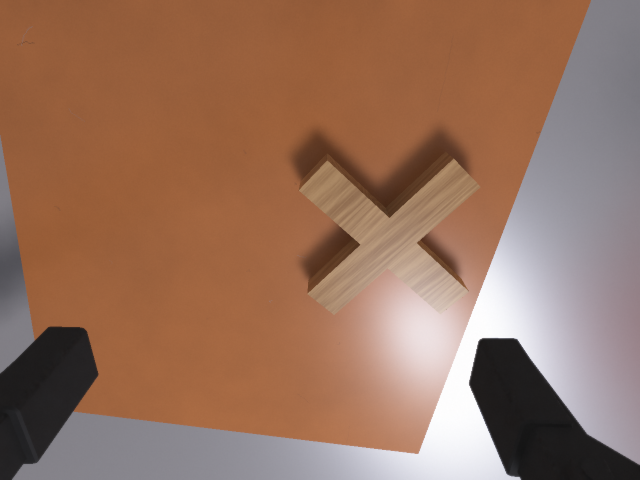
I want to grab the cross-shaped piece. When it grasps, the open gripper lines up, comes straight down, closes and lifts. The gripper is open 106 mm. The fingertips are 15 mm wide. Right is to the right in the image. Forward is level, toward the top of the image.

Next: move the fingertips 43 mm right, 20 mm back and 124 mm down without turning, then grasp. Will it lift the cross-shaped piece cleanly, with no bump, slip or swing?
Yes.

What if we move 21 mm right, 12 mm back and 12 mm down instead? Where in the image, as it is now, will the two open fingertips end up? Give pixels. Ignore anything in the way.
(188, 356) and (521, 364)

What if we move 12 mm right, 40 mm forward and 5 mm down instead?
(111, 211) and (538, 222)
